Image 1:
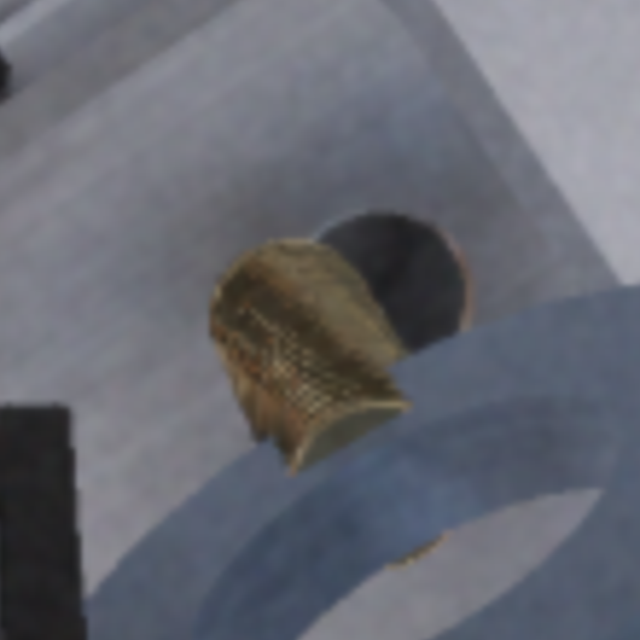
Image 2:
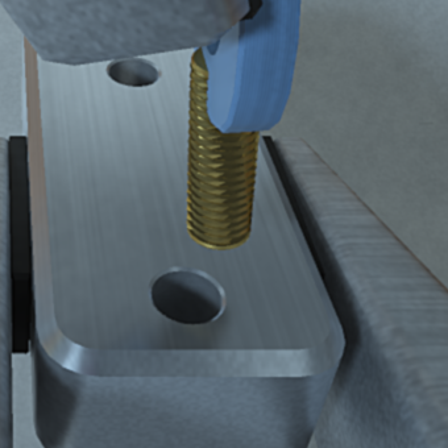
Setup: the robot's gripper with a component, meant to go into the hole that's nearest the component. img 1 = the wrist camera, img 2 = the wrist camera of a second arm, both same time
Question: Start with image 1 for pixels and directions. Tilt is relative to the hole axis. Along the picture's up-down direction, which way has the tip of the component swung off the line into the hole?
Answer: Upward

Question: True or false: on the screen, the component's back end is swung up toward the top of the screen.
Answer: False

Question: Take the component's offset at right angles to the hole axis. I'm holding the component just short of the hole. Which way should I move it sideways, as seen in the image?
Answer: Right.

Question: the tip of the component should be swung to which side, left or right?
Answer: right
